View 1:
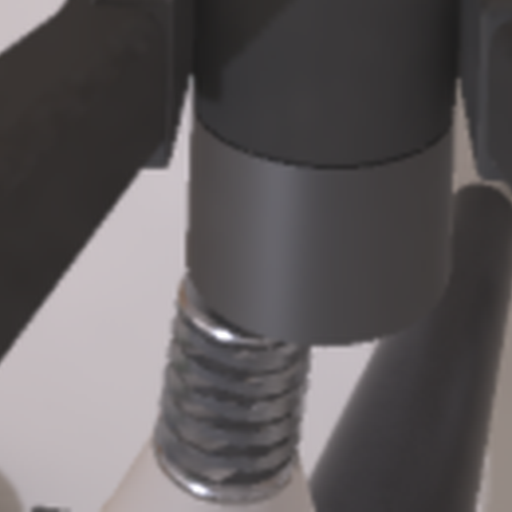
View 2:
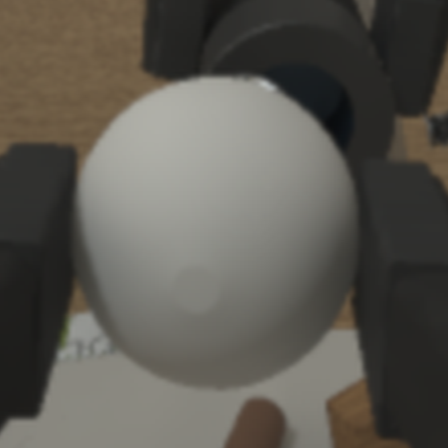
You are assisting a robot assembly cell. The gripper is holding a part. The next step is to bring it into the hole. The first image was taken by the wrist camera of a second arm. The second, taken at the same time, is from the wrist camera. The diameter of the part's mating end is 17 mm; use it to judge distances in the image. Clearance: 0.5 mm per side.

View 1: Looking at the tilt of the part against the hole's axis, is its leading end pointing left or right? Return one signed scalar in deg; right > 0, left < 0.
6
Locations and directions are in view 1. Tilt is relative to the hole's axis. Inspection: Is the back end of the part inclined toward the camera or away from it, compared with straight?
The back end is inclined 4° toward the camera.
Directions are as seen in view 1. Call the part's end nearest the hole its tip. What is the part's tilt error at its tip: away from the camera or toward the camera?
The tip is off by 4° away from the camera.
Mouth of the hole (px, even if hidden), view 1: [317, 255]
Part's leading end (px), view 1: [249, 290]
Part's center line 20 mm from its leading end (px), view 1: [221, 475]
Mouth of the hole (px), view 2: [295, 119]
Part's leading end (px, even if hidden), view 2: [244, 129]
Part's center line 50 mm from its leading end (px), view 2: [200, 275]
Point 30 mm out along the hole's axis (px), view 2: [308, 212]
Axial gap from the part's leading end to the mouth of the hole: 4.9 mm
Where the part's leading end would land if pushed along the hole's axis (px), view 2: [244, 116]
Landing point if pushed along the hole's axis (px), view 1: [250, 247]
